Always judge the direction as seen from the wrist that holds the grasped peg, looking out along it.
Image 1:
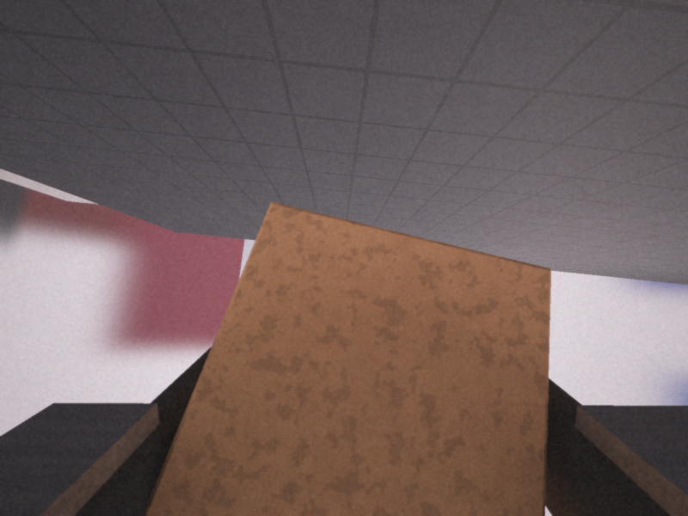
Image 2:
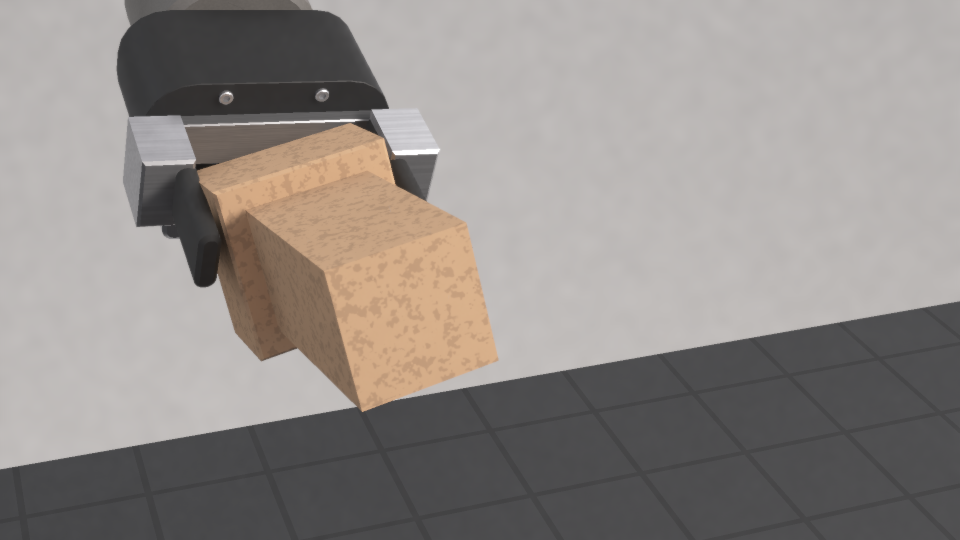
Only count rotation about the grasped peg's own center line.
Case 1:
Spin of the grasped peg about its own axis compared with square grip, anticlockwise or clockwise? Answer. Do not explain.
clockwise
